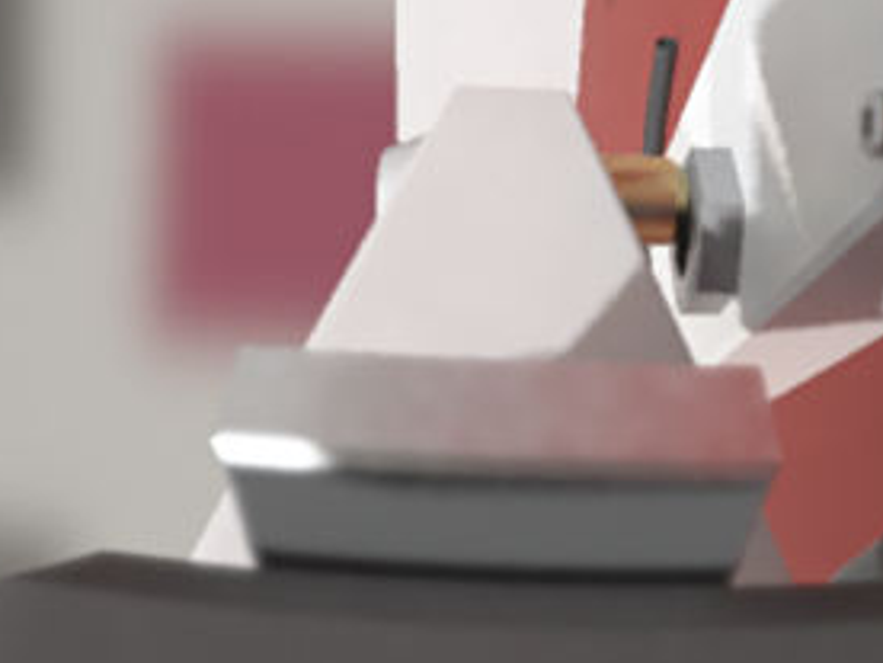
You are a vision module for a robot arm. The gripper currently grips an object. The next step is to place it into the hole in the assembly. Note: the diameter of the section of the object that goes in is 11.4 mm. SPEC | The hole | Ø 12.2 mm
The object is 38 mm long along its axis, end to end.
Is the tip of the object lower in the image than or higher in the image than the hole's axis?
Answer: Higher
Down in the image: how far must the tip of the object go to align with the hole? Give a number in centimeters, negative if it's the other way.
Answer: 0.38
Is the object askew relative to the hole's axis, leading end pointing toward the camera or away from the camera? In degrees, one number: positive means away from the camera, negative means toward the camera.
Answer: -2
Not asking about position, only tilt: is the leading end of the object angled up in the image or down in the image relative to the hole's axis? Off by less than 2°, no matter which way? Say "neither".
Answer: neither
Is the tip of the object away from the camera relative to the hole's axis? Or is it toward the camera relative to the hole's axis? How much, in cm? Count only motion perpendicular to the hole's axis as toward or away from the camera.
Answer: Hard to tell from this view: somewhere between 0.80 cm toward and 0.20 cm away. A closer look or another angle would help.
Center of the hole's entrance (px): (683, 231)
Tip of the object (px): (683, 202)
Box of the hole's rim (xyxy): [674, 184, 692, 278]
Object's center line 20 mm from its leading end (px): (526, 196)
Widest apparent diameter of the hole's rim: 94 px
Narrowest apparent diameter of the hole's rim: 17 px
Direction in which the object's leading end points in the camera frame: [1.00, 0.03, -0.03]
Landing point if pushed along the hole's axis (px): (685, 202)
